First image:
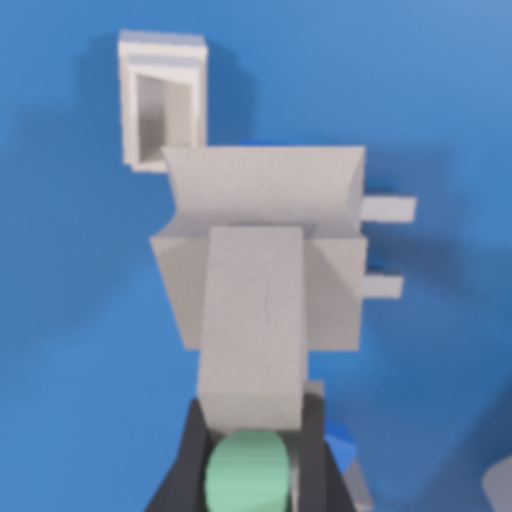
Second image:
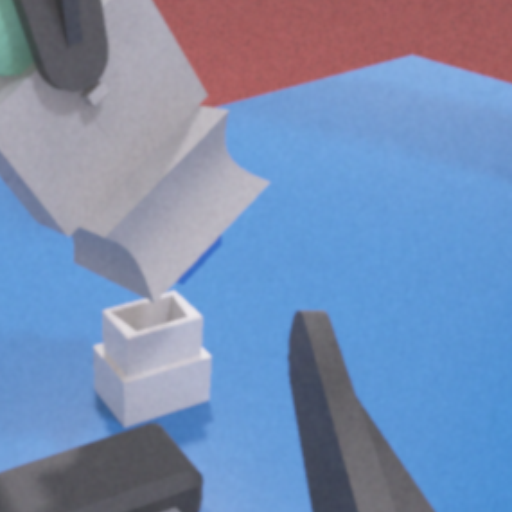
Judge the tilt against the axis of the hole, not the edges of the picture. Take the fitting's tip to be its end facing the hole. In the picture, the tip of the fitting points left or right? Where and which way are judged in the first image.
right

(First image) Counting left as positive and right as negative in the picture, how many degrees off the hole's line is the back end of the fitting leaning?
14.2°

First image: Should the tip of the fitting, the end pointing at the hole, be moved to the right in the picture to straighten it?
No

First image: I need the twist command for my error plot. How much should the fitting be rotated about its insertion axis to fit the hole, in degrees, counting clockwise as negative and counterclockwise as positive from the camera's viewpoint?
-8.3°

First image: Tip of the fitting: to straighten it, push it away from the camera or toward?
Away

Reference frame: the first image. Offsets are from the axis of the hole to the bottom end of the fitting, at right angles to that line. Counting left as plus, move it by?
18.7 mm

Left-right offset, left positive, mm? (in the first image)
-18.7 mm

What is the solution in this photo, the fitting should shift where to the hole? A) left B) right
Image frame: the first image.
A

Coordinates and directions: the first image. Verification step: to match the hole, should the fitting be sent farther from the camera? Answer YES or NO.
NO
